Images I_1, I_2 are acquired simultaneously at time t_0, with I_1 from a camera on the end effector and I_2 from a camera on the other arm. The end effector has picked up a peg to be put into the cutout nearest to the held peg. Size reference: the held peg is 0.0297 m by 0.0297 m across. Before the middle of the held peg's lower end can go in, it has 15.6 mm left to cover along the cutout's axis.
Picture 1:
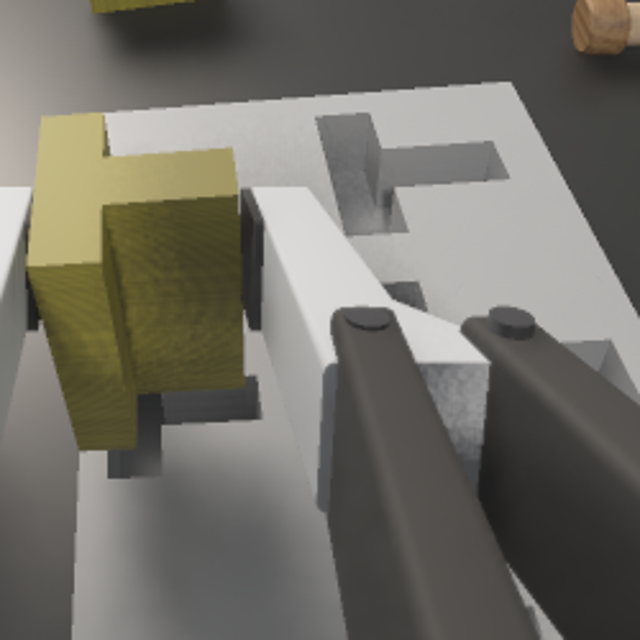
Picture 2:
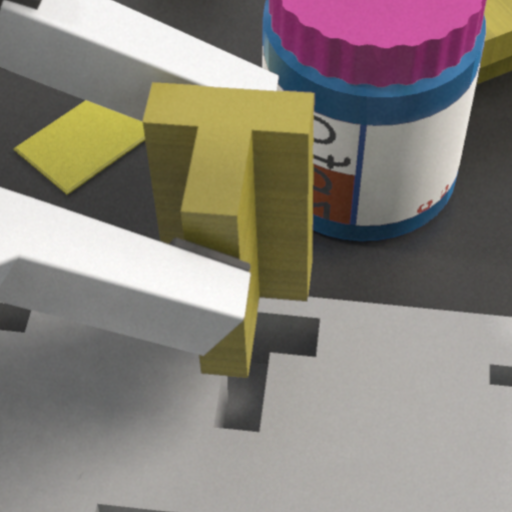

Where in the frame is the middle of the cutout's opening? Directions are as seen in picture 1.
(183, 401)
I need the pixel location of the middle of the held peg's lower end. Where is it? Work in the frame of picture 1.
(161, 369)
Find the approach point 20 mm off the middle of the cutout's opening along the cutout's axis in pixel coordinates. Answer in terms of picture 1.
(177, 341)
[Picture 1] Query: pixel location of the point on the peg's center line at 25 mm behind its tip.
(150, 287)
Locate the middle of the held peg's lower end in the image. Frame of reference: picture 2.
(234, 314)
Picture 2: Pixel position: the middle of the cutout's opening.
(245, 368)
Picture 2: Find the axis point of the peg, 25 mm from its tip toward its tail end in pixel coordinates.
(228, 240)
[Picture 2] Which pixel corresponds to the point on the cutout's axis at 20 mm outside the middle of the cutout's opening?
(244, 317)
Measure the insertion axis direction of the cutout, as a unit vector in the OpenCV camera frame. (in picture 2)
[-0.01, 0.63, 0.78]
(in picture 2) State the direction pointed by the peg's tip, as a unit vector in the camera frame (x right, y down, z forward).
[0.02, 0.63, 0.77]
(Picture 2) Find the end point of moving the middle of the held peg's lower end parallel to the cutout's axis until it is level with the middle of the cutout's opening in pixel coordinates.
(235, 354)
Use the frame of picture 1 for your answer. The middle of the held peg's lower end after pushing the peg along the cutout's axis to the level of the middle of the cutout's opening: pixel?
(167, 414)
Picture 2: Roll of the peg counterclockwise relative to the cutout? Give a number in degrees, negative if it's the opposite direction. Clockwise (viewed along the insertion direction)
0
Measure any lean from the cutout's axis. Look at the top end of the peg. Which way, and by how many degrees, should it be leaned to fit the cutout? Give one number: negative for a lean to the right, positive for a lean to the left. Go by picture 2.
-2°
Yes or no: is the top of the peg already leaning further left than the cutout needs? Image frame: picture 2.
yes
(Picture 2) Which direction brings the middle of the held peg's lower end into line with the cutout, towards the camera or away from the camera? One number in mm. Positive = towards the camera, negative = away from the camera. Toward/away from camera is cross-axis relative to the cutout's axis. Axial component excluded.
+4
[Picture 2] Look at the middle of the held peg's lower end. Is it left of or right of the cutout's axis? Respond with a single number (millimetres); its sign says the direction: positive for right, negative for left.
-2
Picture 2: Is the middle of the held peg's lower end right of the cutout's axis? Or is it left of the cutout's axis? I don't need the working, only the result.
left
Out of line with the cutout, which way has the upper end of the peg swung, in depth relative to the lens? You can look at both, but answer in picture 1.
Toward the lens
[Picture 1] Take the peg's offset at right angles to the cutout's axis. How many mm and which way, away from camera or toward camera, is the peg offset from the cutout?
2 mm toward the camera.
